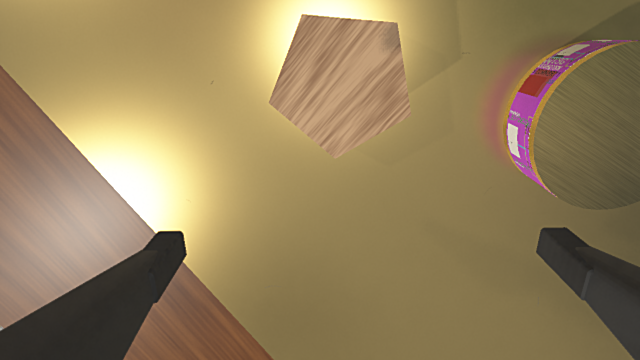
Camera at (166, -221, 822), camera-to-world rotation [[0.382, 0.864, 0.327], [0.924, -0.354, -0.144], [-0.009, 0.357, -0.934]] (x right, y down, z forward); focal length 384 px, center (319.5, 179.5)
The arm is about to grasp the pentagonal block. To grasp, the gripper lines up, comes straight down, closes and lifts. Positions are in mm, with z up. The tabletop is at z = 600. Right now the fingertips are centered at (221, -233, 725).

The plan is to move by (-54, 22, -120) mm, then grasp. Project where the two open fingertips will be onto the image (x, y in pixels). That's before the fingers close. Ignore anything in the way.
(247, 29) and (440, 26)

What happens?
It's held firmly, and lifts cleanly.

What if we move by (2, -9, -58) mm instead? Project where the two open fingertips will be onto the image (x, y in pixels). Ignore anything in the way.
(213, 186) and (446, 184)

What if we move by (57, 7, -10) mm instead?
(291, 349) and (574, 348)

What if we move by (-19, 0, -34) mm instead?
(191, 151) and (476, 148)

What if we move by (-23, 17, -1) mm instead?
(202, 150) and (584, 146)

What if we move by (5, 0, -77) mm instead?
(244, 169) and (455, 167)

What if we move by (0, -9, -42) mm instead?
(202, 196) and (459, 193)

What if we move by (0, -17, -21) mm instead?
(162, 227) and (455, 224)
